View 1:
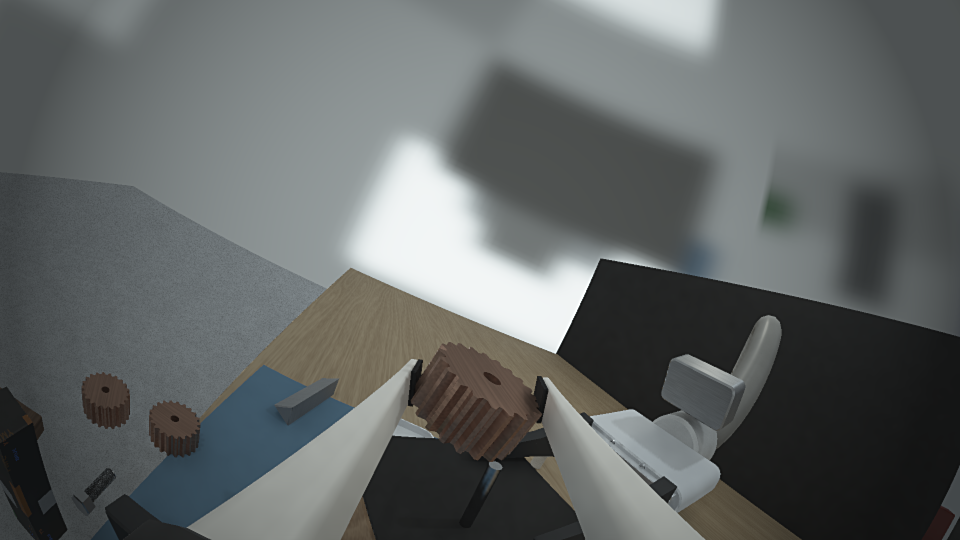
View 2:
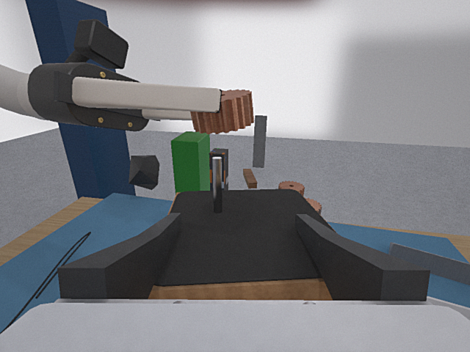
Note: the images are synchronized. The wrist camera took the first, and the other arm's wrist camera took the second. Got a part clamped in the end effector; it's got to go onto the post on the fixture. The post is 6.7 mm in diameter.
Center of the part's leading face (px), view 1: (462, 418)
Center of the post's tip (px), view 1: (495, 465)
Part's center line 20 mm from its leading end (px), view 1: (488, 383)
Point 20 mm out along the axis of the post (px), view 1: (511, 432)
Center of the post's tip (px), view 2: (217, 157)
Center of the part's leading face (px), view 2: (224, 124)
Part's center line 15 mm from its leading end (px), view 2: (221, 105)
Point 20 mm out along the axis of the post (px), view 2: (216, 130)
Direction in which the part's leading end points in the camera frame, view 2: [0.12, 0.88, 0.46]
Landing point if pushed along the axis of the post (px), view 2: (224, 151)
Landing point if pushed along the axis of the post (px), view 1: (446, 458)

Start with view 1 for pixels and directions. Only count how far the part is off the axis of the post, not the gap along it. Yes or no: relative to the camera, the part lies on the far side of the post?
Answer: No

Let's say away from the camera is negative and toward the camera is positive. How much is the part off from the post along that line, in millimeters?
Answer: +10 mm
